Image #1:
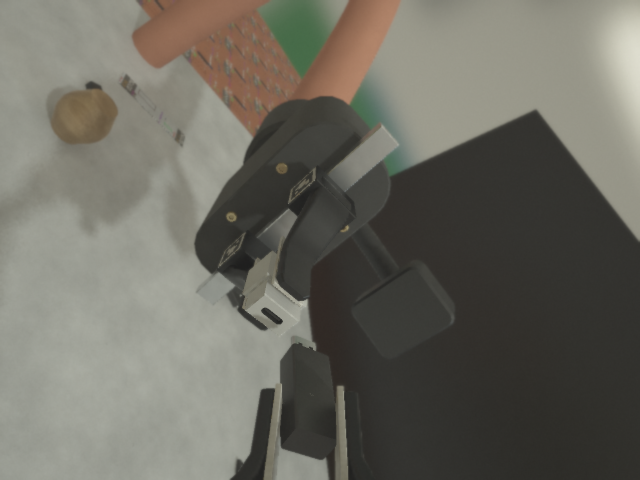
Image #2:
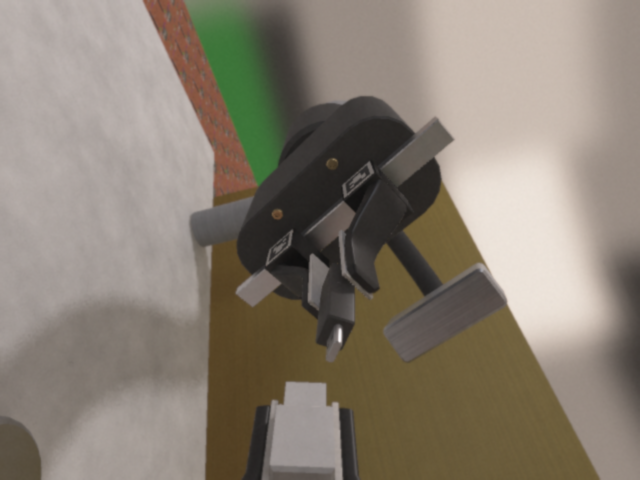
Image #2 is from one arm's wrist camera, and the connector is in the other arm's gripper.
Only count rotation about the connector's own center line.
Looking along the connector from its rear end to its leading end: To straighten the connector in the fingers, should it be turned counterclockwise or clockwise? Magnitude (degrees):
29° counterclockwise
